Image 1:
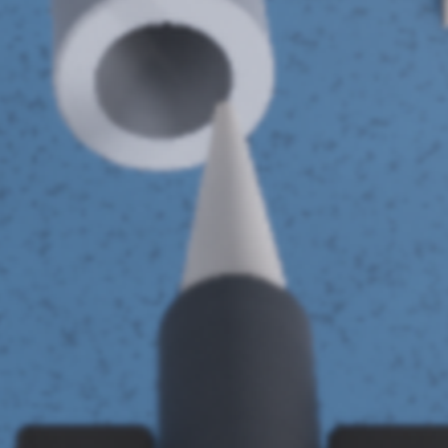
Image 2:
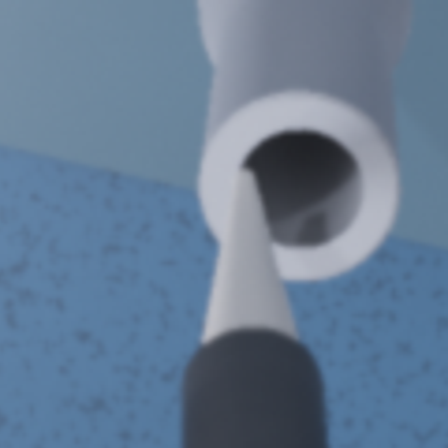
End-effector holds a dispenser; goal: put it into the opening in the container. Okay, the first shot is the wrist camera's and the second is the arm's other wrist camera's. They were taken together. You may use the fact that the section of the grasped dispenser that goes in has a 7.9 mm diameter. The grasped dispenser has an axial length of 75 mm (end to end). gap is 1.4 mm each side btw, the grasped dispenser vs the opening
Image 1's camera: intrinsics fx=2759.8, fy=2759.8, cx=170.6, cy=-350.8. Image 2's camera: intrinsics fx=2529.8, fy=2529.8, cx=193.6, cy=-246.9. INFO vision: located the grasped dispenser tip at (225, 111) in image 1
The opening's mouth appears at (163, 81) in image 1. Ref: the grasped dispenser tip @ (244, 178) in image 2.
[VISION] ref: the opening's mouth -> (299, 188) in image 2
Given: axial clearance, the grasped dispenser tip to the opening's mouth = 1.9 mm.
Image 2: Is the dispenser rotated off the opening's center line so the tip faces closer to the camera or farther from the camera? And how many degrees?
closer, 6°
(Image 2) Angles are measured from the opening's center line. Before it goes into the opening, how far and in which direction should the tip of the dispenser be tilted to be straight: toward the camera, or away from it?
6° away from the camera
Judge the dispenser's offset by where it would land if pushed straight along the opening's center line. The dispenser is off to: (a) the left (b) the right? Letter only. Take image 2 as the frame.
a
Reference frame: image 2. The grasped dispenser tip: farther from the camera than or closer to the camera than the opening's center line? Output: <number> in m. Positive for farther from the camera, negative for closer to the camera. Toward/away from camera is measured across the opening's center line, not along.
-0.0013
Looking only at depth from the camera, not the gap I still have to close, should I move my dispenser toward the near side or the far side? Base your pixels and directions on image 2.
Toward the far side.
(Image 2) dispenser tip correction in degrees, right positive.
3
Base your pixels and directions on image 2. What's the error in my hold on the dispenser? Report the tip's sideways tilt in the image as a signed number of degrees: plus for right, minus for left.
-3°
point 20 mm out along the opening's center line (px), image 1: (178, 244)
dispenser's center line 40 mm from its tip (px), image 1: (238, 420)
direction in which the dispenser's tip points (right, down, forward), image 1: [0.00, -0.31, 0.95]
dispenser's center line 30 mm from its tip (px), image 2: (252, 380)
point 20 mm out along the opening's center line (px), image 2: (296, 289)
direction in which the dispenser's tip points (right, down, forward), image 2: [0.00, -0.31, 0.95]
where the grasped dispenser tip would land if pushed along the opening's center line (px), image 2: (244, 169)
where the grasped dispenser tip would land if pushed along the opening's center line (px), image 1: (224, 97)
